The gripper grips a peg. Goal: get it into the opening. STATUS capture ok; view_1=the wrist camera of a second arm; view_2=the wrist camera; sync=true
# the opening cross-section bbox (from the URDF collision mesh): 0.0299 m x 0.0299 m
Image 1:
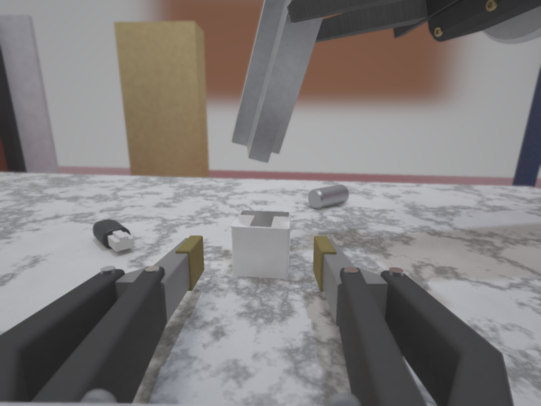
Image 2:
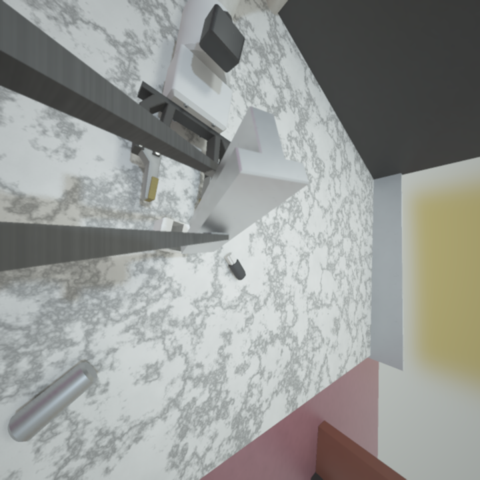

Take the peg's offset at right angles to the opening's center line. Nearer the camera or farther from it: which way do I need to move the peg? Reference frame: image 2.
Nearer the camera.
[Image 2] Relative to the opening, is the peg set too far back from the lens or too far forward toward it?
Too far back from the lens, 3.5 mm.
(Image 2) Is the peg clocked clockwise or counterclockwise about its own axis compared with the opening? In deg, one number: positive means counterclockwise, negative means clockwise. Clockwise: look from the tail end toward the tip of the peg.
14
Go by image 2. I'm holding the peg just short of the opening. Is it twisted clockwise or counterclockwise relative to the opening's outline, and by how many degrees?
Counterclockwise, 14 degrees.
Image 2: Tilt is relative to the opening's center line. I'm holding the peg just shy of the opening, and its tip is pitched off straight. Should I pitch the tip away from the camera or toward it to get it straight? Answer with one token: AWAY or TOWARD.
TOWARD
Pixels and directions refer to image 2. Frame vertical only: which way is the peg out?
Toward the bottom
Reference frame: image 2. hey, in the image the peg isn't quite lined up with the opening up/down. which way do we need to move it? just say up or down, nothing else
up
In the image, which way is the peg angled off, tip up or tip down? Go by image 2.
Tip down
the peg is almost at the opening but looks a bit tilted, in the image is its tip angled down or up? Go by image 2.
its tip is angled down.
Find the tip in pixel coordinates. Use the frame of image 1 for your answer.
[256, 152]
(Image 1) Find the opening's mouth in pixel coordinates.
[263, 218]
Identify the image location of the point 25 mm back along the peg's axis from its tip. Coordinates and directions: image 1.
[268, 108]
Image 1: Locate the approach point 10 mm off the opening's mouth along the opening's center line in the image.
[263, 201]
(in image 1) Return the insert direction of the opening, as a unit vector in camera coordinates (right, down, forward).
[-0.01, 0.97, 0.26]
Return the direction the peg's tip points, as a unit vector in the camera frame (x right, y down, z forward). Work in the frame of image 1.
[-0.28, 0.85, 0.45]
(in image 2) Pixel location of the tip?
[196, 237]
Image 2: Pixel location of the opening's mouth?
[175, 236]
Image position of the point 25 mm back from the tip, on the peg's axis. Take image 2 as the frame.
[203, 228]
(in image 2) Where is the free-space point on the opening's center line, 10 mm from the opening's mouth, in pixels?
[179, 235]
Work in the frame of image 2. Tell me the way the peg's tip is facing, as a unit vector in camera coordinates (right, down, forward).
[-0.43, 0.28, 0.86]
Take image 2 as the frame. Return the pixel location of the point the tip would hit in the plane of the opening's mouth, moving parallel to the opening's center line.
[179, 239]
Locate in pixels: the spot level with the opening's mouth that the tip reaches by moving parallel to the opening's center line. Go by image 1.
[256, 216]
